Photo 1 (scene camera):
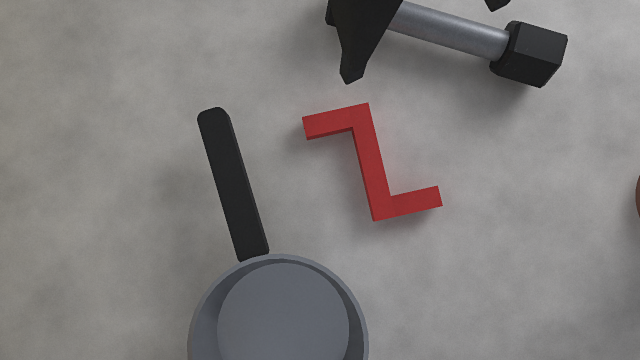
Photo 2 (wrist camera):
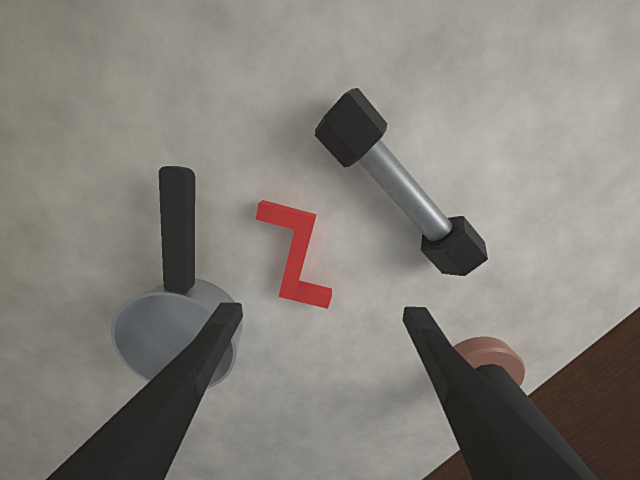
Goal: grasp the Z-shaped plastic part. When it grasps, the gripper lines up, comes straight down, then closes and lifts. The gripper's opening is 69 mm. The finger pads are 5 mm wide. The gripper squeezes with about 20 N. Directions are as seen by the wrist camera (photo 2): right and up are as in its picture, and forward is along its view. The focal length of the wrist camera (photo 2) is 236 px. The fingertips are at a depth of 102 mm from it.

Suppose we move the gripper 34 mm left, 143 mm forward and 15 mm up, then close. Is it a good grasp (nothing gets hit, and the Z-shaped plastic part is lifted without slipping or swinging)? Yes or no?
Yes

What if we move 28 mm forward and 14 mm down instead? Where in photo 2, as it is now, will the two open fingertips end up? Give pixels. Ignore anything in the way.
(259, 319) and (384, 322)

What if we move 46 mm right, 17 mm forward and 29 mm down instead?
(345, 356) and (483, 359)

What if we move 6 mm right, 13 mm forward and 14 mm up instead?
(264, 274) and (405, 277)

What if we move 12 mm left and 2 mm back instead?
(213, 311) and (376, 315)
